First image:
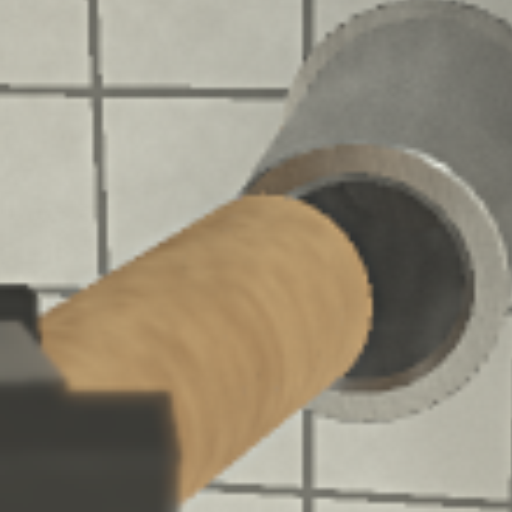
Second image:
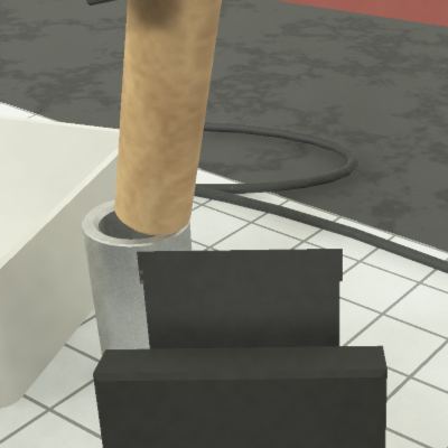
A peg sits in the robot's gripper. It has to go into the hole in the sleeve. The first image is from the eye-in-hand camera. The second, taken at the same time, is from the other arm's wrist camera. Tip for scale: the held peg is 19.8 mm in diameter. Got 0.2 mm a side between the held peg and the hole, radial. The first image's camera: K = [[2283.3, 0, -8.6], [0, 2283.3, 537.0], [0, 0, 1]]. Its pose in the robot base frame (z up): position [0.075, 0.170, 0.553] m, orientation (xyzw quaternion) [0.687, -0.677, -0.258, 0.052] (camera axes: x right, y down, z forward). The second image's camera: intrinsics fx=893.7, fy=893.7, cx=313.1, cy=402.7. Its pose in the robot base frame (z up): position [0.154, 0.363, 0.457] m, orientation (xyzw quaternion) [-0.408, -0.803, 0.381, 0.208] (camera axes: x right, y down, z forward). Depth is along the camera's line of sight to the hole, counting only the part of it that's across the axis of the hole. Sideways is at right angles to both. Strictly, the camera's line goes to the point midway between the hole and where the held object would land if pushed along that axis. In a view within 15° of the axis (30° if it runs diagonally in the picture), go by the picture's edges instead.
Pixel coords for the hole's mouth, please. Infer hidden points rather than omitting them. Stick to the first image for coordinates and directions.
[356, 285]
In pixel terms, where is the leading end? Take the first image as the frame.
[282, 290]
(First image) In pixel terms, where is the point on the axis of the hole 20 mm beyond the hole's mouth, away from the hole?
[323, 359]
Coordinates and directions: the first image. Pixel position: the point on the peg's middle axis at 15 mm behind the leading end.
[213, 338]
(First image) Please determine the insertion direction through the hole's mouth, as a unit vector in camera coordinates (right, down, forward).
[0.28, -0.42, 0.86]
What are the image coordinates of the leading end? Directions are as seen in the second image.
[152, 216]
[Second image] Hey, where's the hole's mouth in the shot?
[136, 219]
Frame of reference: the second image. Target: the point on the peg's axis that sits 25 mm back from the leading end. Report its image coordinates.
[161, 133]
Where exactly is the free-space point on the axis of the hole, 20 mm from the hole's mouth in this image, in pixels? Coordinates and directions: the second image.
[128, 147]
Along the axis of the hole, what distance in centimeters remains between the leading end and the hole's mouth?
0.31 cm
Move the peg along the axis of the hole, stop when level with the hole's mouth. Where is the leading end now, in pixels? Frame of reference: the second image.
[153, 227]
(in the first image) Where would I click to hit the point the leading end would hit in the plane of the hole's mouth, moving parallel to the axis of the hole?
[287, 279]
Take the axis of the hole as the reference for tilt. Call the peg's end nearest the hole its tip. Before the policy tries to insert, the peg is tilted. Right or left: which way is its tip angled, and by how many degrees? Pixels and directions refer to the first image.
Right, 13.4 degrees
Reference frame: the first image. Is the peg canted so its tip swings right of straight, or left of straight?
Right
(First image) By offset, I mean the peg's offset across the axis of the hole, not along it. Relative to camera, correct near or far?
Near
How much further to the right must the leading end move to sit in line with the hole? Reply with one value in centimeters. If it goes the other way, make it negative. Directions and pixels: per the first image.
0.62
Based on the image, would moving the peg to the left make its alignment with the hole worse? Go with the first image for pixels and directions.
Yes
